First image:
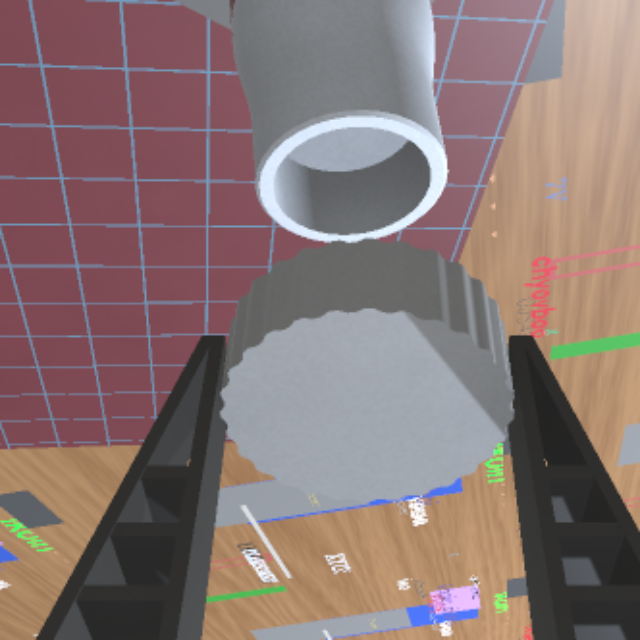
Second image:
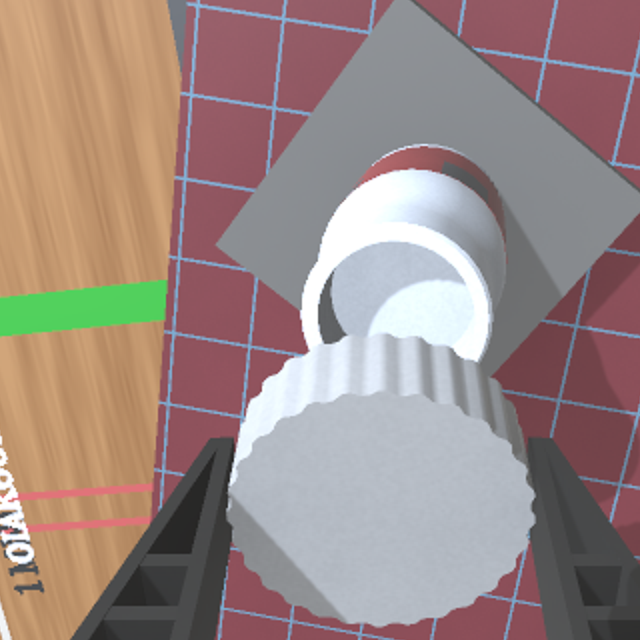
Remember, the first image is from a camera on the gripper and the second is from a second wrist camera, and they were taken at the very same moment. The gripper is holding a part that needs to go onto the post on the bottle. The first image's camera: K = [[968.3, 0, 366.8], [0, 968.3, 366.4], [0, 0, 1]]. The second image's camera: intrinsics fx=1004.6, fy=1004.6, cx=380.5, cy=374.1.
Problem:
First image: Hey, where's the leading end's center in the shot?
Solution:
(367, 345)

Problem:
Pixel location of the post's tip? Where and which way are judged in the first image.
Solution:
(352, 184)

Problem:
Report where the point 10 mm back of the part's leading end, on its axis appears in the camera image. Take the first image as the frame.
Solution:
(367, 401)

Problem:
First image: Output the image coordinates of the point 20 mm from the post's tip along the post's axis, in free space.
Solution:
(365, 285)

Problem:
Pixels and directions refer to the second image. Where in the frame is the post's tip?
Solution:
(395, 318)

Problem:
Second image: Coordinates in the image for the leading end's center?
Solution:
(381, 454)

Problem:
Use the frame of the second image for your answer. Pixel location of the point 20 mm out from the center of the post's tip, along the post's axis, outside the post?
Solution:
(382, 360)

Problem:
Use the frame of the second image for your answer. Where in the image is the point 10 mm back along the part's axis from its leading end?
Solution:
(381, 505)

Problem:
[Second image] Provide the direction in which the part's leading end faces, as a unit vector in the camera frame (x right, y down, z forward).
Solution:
[0.00, -0.55, 0.84]

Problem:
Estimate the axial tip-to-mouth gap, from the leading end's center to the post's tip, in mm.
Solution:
35.3 mm

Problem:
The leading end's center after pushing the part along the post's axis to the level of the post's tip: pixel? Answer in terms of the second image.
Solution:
(404, 363)

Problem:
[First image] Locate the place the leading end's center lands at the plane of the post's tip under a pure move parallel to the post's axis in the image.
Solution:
(342, 152)

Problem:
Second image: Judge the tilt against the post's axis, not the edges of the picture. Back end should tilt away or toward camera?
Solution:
toward

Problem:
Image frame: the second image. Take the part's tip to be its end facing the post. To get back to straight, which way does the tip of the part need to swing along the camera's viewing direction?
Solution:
Away from the camera

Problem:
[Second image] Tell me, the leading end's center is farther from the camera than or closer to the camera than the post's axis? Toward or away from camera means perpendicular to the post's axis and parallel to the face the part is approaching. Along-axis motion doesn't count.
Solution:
Farther

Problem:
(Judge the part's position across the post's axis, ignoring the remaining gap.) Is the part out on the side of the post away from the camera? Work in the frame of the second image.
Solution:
Yes

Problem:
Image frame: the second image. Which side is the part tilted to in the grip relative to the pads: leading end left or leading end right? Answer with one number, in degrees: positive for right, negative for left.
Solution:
0

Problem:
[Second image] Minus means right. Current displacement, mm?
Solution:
-3.3 mm

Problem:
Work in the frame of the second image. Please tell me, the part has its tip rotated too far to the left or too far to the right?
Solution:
Too far to the left.
